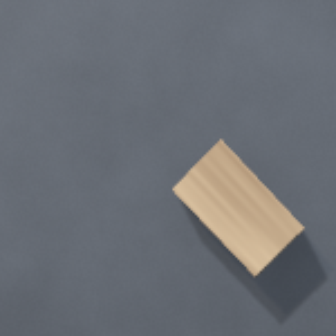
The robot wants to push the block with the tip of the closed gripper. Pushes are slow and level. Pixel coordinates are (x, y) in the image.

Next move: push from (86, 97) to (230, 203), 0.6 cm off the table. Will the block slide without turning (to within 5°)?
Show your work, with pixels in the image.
In the image, it goes mostly right.
The center of mass is at (239, 210).
The push's line passes through the center of mass.
Pushing right, through the center of mass, slides it with almost no turn.
Answer: Yes.
